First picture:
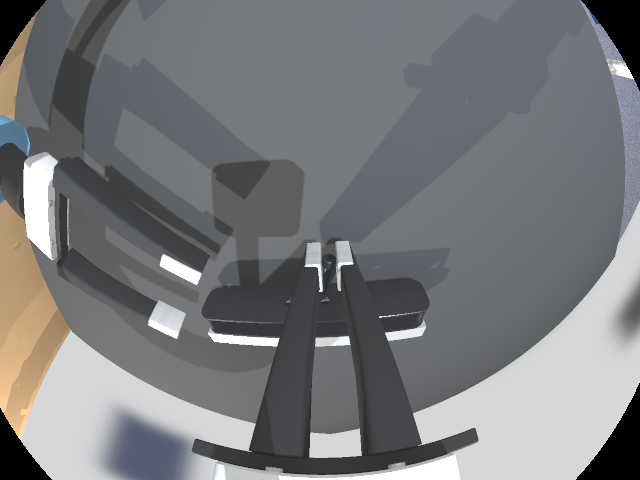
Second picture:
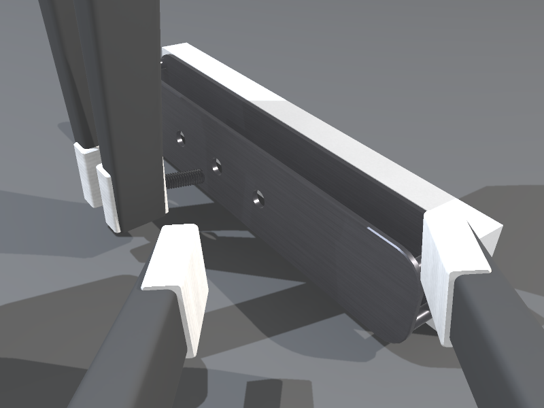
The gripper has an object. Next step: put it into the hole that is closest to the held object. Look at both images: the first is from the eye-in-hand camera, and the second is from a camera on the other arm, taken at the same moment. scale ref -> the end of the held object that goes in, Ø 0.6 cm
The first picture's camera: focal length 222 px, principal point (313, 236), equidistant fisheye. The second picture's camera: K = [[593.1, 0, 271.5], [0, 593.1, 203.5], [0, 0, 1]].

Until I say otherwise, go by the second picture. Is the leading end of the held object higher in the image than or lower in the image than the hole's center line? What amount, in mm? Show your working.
Leading end at (201, 175), hole at (216, 166)
Gap along the axis ≈ 7.9 mm
Pushed straight in, it lands at (218, 170)
Its miss has a component of 4.1 px down in the image
Scale that way ≈ 2.55 px/mm
Offset = 4.1 / 2.55 = 1.6 mm
So: 1.6 mm lower
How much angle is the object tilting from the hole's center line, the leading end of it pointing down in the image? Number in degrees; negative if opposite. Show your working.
Leading end at (201, 175)
10 mm back along its center line: (177, 179)
If it were straight, that would be at (179, 183)
The difference has a component of 3.8 px up in the image
At about 2.66 px/mm, that's 3.8 / 2.66 = 1.4 mm
Its tail end leans asin(1.4 / 10) = 8° that way, so its leading end points down in the image
So: 8
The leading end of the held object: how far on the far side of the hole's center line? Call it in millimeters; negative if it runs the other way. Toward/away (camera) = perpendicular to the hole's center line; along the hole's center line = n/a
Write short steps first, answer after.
The second picture: leading end at (201, 175), hole at (216, 166)
The first picture: leading end at (322, 292), hole at (325, 300)
Let g be the gap along the axis, d the offset away from the second picture's camera, and s the offset downward in the second picture
s ≈ 1.6 mm
In the second picture it looks 6.6 mm out along the axis: 0.87 g + 0.49 d = 6.6
In the first picture it looks -1.5 mm across the axis (right is positive): 0.83 d - 0.56 s = -1.5
Solving: g = 8.0 mm, d = -0.7 mm
So: -0.7
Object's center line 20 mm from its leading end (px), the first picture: (326, 273)
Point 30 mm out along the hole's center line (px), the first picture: (323, 270)
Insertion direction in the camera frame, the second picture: [0.78, -0.31, 0.54]
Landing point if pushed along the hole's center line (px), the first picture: (323, 299)
